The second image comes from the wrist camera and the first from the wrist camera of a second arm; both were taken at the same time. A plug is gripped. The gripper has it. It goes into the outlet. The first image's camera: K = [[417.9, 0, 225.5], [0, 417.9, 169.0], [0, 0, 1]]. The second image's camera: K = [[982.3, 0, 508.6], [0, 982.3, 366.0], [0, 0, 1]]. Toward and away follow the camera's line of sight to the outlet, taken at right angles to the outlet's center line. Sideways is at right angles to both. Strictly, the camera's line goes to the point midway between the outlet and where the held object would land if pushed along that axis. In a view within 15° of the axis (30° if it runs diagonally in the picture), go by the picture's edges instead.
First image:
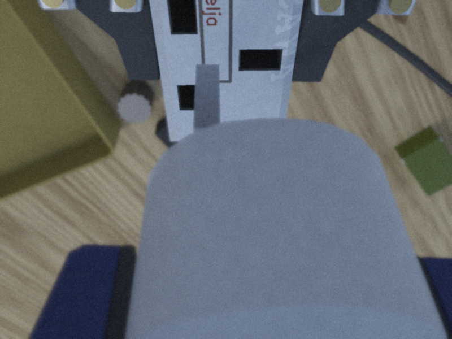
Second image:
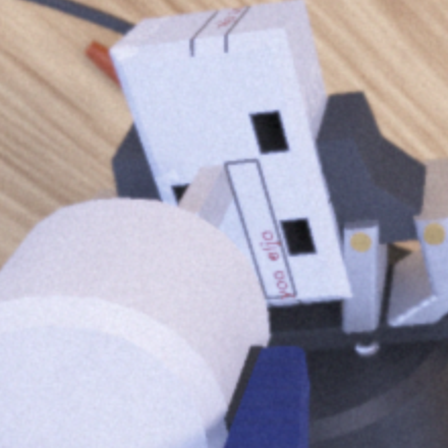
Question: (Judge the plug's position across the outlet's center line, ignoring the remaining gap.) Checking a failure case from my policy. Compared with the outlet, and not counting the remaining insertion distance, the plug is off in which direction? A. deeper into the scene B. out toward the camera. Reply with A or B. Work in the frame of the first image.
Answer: A
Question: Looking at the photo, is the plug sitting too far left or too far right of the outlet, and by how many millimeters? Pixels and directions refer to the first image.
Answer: Too far right, 4.9 mm
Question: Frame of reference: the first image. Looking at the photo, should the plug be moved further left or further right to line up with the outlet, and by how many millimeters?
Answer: Further left, 4.9 mm
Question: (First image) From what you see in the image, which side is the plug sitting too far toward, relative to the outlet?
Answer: The right
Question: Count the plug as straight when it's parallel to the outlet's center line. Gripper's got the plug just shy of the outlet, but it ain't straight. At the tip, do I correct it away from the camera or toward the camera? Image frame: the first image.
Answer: Toward
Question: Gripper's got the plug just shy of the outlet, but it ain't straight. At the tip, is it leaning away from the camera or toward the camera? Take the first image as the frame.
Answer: Away
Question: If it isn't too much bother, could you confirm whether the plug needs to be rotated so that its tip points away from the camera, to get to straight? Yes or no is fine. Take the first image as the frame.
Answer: No
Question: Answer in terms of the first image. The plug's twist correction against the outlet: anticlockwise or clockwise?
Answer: The twist correction is anticlockwise.
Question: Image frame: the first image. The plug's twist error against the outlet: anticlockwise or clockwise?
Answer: The twist error is clockwise.
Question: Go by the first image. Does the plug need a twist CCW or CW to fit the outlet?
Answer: It needs a 2° twist CCW.
